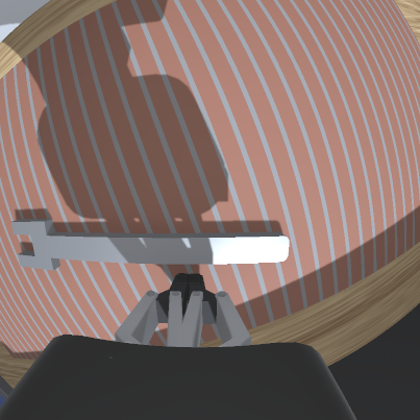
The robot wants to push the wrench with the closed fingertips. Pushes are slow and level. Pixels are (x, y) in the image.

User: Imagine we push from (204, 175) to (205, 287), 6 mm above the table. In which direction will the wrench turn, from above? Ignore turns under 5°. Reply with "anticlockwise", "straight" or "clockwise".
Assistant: clockwise
